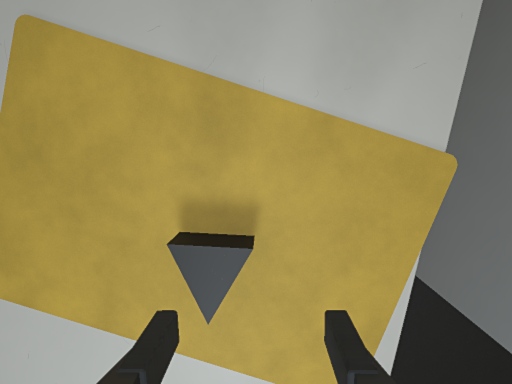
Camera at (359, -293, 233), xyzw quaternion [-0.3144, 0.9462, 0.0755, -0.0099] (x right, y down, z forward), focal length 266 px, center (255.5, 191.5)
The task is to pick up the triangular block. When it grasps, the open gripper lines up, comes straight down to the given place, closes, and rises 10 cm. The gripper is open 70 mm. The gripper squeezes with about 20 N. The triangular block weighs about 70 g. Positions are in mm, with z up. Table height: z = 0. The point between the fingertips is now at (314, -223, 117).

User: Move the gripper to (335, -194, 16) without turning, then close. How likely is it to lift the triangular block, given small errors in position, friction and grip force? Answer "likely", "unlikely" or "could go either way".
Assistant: could go either way

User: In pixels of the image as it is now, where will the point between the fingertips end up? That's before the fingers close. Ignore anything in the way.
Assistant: (217, 262)
